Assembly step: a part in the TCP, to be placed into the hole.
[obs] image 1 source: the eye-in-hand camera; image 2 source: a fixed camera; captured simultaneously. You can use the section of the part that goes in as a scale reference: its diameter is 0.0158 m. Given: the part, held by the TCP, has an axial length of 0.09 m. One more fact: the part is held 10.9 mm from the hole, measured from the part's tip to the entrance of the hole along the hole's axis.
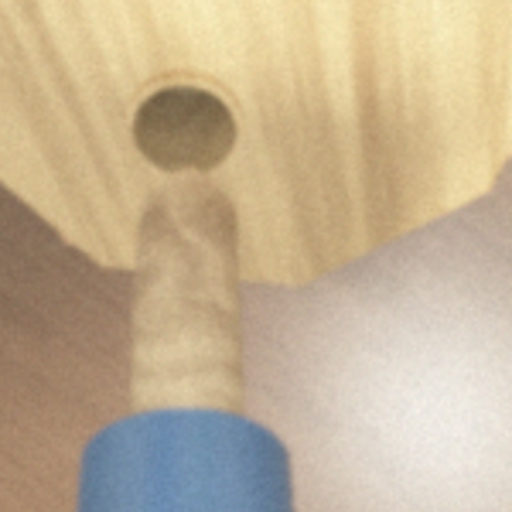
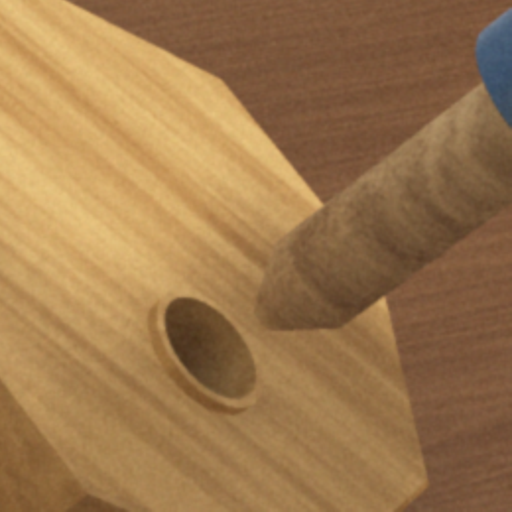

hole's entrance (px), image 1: (184, 132)
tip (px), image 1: (188, 179)
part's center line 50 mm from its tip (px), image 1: (186, 424)
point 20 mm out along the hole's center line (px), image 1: (183, 208)
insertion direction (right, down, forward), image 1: [-0.03, -0.81, 0.59]
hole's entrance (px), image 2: (210, 347)
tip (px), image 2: (266, 315)
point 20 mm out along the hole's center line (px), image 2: (299, 277)
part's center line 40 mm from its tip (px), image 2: (459, 171)
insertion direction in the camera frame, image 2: [-0.55, 0.59, 0.59]
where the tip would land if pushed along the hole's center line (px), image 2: (218, 353)
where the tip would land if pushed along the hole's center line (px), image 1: (188, 140)

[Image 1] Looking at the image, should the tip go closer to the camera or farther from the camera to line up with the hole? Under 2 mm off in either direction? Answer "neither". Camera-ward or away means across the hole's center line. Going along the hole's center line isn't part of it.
neither

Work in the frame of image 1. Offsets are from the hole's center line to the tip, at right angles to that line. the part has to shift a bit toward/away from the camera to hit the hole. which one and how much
toward, 1.6 mm

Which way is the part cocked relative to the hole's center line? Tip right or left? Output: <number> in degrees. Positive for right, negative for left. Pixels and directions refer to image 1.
0

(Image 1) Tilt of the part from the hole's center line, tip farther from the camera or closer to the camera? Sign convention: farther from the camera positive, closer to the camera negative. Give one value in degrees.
-1
